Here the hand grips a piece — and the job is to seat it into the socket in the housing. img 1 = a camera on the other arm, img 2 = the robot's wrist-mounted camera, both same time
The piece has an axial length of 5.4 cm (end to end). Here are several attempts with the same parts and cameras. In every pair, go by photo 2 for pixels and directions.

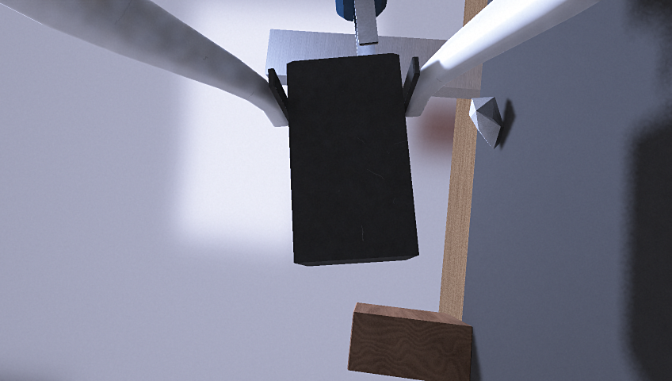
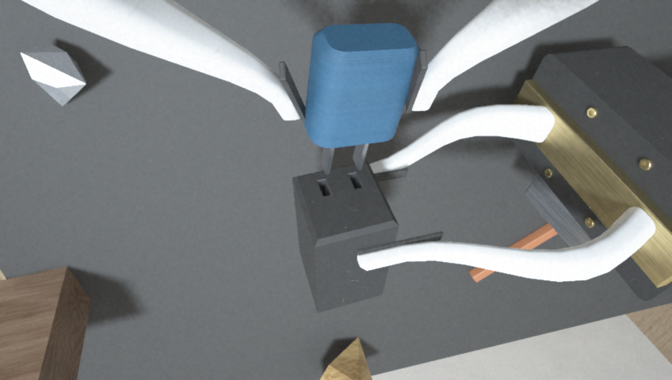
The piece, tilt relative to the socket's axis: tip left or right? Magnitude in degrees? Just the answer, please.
left, 7 degrees
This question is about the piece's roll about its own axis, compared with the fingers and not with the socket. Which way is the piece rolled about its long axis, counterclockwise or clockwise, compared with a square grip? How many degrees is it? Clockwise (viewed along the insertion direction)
counterclockwise, 17 degrees
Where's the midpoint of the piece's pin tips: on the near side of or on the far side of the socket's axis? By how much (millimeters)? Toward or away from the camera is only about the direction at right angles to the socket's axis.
far side, 2 mm
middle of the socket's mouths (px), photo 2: (340, 183)
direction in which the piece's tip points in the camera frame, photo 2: [-0.14, 0.63, 0.77]
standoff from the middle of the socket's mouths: 8 mm

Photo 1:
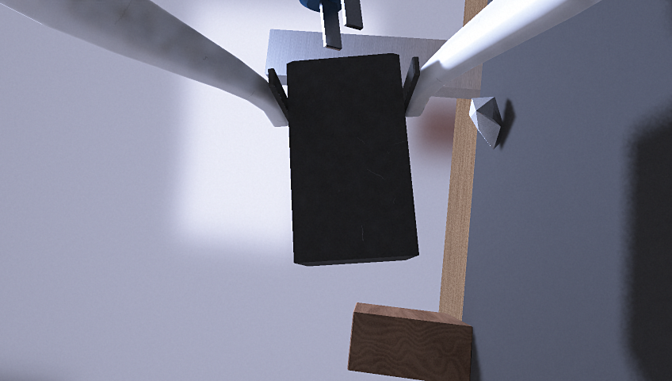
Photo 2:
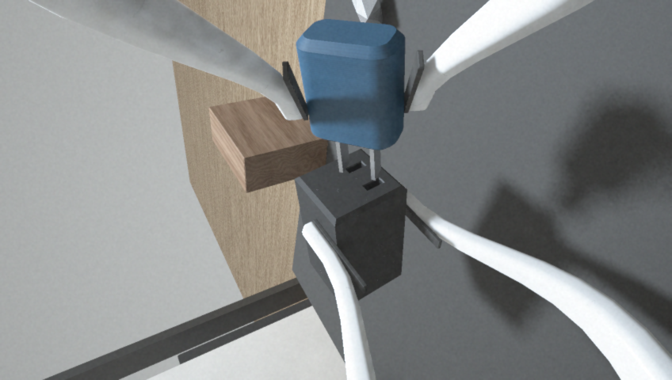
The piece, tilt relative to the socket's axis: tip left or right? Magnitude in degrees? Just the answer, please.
right, 2 degrees
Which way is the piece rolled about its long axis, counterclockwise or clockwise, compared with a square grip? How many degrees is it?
clockwise, 25 degrees
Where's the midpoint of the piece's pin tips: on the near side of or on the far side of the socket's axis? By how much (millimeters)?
near side, 9 mm
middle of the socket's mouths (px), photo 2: (364, 175)
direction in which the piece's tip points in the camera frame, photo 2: [0.10, 0.69, 0.71]
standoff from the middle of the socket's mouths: 10 mm

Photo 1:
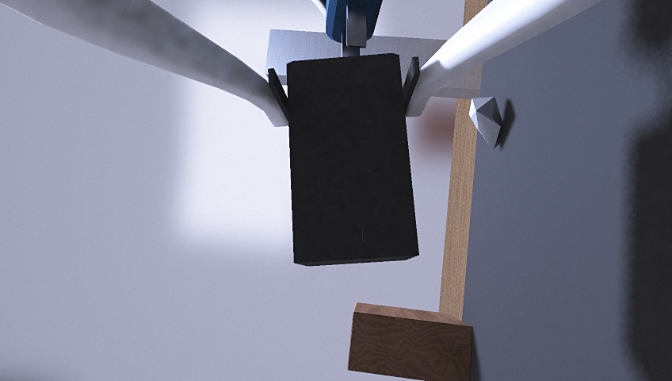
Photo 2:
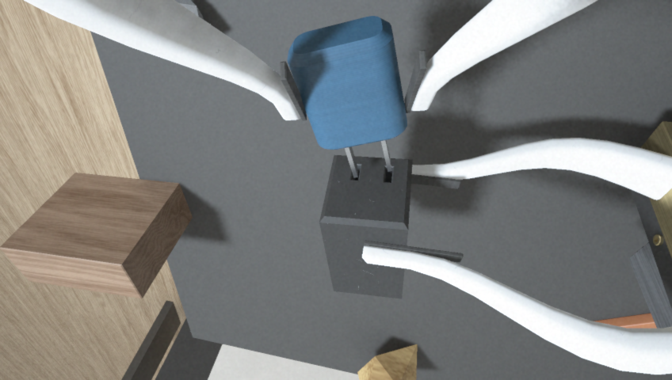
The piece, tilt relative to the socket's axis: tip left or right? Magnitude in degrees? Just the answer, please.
right, 10 degrees
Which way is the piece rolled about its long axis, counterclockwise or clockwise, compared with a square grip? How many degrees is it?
0 degrees
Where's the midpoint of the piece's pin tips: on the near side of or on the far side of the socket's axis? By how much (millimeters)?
near side, 3 mm
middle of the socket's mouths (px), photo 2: (372, 173)
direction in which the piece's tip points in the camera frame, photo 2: [0.25, 0.67, 0.70]
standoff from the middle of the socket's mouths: 6 mm

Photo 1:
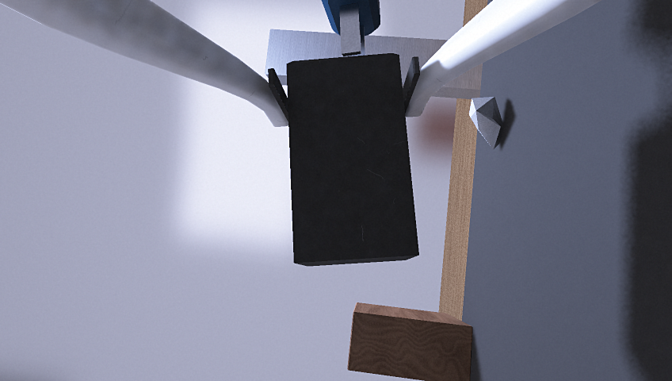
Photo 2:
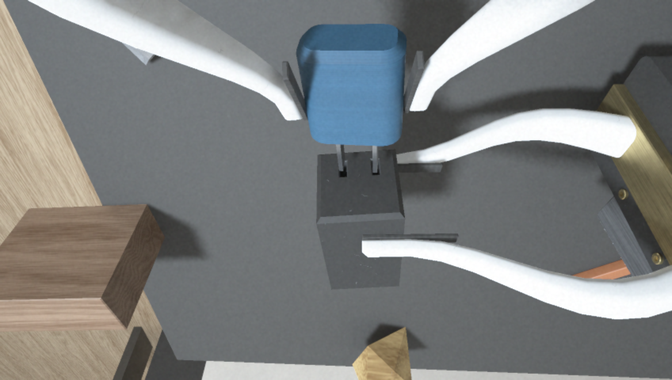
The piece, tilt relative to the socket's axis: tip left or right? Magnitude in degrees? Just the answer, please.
0 degrees
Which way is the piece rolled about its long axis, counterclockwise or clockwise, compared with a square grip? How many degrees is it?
clockwise, 9 degrees
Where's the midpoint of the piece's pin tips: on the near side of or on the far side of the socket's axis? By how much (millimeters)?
near side, 3 mm
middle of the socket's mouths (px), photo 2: (359, 167)
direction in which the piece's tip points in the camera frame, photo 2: [0.08, 0.62, 0.78]
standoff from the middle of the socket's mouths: 5 mm

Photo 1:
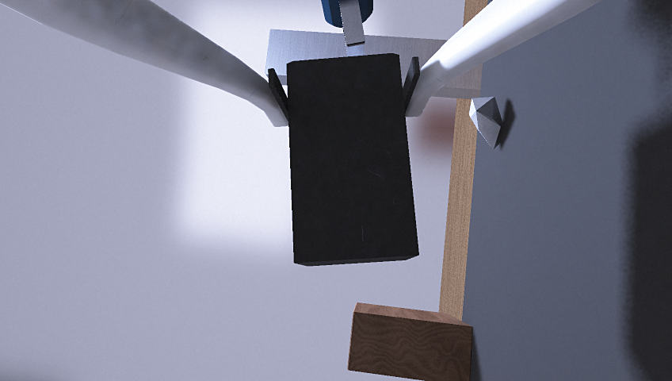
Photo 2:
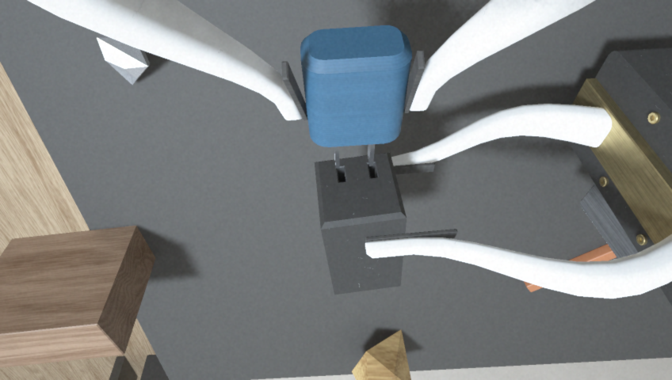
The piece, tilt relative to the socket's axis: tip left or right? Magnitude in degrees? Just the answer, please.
left, 3 degrees
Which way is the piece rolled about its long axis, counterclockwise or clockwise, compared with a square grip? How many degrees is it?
counterclockwise, 2 degrees
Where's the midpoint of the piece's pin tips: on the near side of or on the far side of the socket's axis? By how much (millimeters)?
near side, 2 mm
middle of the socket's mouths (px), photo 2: (357, 172)
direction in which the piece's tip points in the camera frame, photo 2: [0.03, 0.55, 0.84]
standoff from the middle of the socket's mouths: 9 mm

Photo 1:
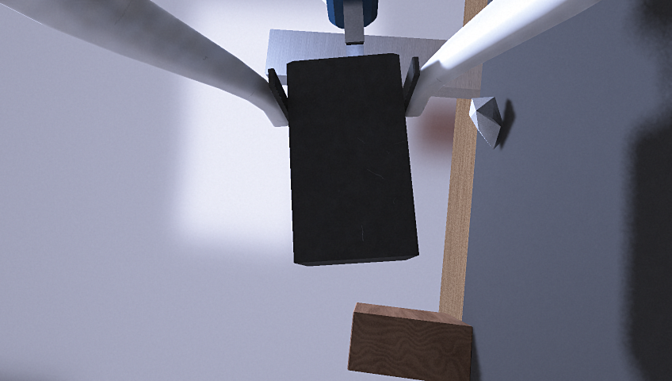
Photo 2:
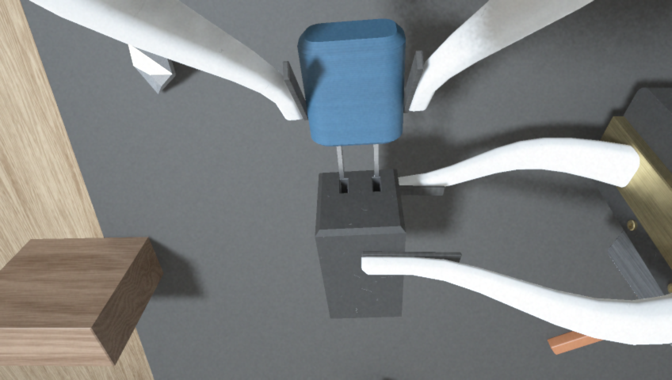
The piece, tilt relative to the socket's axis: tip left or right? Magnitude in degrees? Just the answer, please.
0 degrees
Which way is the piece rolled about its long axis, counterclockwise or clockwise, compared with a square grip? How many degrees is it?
clockwise, 1 degree
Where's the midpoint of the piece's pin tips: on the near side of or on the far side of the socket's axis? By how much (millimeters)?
near side, 2 mm
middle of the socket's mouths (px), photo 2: (360, 184)
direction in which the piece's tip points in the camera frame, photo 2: [0.08, 0.73, 0.68]
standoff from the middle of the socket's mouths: 8 mm
